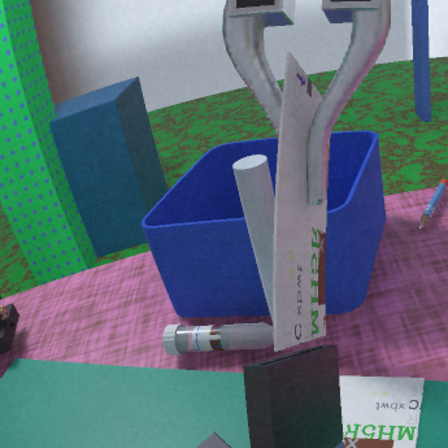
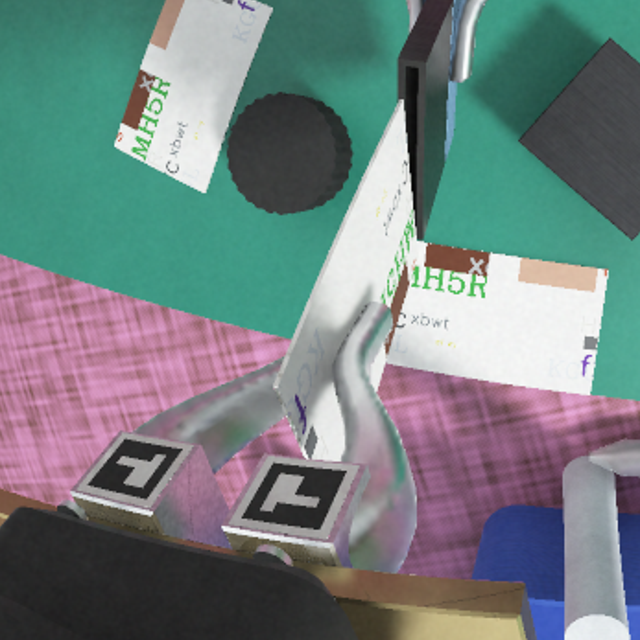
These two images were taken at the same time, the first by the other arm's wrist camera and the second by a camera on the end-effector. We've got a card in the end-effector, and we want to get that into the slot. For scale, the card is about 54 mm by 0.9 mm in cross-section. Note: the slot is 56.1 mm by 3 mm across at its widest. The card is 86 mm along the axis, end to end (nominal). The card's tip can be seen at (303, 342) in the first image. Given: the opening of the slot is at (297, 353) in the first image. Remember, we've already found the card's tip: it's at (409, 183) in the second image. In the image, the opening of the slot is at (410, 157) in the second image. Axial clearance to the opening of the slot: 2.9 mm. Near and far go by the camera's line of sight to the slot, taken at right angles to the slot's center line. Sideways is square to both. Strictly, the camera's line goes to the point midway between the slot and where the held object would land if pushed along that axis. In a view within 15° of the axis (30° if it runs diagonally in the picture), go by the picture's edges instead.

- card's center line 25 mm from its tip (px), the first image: (303, 264)
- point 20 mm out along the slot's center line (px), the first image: (295, 288)
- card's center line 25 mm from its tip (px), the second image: (384, 248)
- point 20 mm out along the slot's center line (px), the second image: (393, 208)
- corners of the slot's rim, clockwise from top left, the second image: (405, 67), (417, 68), (416, 233), (406, 232)
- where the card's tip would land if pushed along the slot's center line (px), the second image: (411, 176)
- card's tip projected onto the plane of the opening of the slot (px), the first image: (304, 351)

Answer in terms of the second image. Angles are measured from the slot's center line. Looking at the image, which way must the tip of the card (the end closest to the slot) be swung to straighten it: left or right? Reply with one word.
left

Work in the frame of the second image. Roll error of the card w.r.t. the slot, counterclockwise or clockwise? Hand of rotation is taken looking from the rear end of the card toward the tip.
counterclockwise

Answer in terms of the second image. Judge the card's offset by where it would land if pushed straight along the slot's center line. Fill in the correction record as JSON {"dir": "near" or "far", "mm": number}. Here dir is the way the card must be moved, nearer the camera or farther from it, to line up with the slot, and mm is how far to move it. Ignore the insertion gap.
{"dir": "near", "mm": 6.2}

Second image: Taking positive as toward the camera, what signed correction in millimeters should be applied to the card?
+6.2 mm

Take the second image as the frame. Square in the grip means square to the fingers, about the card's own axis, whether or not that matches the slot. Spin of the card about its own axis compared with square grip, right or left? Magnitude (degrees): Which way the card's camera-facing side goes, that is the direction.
8.2° right

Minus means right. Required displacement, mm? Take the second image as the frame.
2.0 mm

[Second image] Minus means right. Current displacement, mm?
-2.0 mm

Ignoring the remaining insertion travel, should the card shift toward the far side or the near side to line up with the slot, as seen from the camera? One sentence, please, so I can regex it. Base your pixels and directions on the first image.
It should shift toward the near side.

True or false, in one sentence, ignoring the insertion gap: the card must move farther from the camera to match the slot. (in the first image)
False, it must not move farther from the camera.
